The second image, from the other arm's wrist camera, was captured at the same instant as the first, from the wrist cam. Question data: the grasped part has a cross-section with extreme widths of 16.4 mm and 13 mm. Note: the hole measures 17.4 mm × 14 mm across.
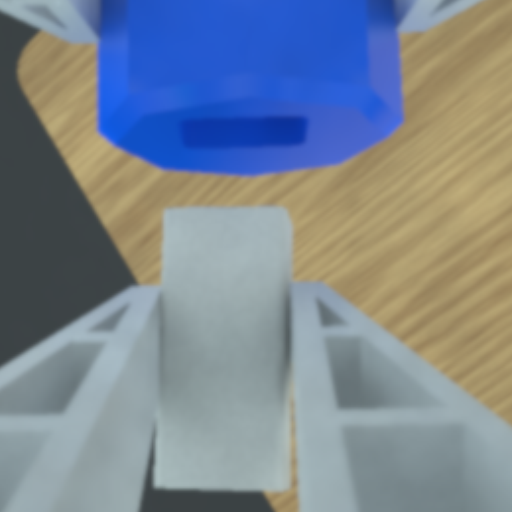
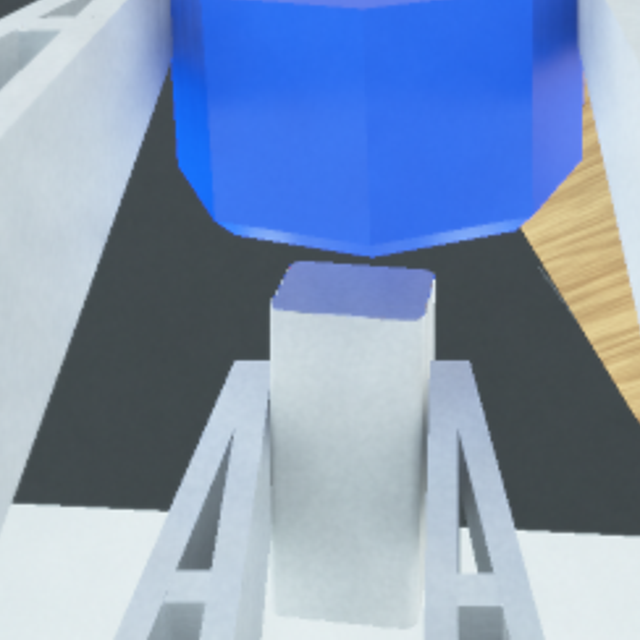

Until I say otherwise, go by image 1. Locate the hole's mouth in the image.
[243, 133]
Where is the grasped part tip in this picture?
[230, 218]
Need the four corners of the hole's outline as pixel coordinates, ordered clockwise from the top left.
[176, 119], [309, 115], [304, 145], [183, 149]
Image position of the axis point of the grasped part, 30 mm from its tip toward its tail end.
[225, 441]
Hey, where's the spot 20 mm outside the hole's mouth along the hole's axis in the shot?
[247, 277]
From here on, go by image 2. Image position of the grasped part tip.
[354, 289]
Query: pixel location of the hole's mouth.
[370, 196]
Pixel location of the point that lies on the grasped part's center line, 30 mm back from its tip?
[352, 538]
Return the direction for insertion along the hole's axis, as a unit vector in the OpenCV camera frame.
[-0.03, -0.97, -0.23]
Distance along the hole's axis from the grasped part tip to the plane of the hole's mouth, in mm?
11.4 mm
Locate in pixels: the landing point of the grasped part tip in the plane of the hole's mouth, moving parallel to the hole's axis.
[350, 189]
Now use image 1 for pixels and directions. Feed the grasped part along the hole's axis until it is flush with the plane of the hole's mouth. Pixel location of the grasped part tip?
[228, 137]
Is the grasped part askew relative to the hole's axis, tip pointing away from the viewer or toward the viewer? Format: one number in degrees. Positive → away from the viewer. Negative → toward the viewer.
1
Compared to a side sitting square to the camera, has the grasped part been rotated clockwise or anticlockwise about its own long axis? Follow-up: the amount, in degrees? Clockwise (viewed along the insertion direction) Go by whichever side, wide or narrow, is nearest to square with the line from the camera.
anticlockwise, 8 deg
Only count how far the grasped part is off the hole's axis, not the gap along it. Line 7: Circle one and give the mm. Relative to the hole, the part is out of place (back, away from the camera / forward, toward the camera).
Back, away from the camera, 2.0 mm
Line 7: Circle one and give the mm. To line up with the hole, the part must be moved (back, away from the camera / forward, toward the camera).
Forward, toward the camera, 2.0 mm
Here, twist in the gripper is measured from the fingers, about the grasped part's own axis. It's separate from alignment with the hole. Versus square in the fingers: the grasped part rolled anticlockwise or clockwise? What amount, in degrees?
anticlockwise, 5 deg
